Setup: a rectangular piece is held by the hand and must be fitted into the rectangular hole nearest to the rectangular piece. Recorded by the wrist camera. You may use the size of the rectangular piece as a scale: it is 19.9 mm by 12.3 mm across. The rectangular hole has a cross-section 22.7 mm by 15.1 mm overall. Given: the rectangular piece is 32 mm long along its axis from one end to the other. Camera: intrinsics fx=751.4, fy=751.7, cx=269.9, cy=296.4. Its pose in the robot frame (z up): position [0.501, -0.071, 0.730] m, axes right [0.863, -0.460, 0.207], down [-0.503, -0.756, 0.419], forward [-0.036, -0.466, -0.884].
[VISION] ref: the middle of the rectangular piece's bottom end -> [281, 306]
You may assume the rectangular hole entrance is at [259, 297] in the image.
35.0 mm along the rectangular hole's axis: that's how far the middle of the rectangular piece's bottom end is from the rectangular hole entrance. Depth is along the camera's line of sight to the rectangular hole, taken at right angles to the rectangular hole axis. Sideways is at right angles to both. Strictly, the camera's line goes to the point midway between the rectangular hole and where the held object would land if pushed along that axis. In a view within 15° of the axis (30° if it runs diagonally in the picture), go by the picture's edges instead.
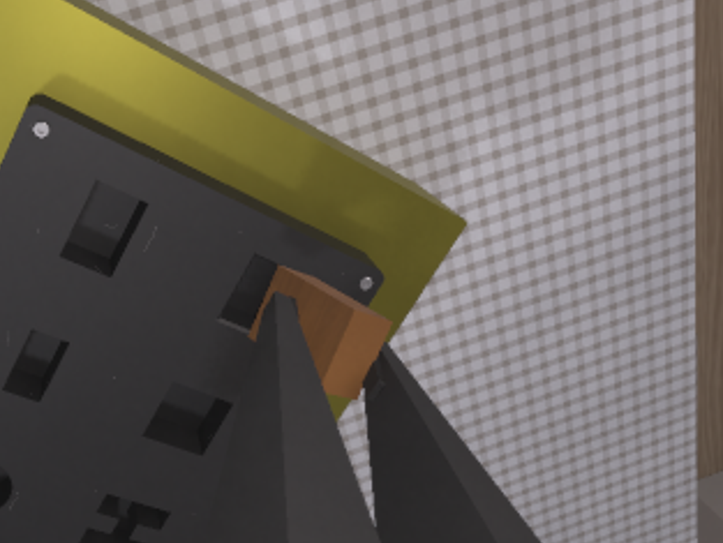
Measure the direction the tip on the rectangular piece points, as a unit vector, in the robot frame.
[-0.30, 0.13, -0.95]
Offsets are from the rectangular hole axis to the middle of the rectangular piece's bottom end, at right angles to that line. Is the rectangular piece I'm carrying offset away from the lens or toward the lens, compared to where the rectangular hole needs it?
It's offset toward the lens.
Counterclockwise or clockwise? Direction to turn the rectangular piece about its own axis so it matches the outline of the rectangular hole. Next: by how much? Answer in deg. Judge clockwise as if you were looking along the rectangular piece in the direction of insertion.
clockwise, 2 deg
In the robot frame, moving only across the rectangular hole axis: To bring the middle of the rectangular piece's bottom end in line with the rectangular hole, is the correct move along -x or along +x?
-x
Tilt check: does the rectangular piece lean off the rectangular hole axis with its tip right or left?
left
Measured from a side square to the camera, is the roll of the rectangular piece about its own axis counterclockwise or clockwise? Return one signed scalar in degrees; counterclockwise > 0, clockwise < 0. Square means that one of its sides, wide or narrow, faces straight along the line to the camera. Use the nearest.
13
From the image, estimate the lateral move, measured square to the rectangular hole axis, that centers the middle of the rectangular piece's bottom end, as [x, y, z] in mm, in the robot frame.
[-5.7, -12.7, 0.0]
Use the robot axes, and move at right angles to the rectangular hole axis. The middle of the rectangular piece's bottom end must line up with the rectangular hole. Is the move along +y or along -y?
-y
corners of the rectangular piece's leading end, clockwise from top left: [278, 264], [314, 277], [284, 346], [248, 336]
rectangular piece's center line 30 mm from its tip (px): [351, 352]
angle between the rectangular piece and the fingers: 30 deg
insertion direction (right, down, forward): [-0.21, -0.42, 0.88]
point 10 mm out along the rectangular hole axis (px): [265, 312]
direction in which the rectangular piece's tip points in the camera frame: [-0.51, -0.34, 0.79]
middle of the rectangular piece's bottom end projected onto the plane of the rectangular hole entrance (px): [255, 256]
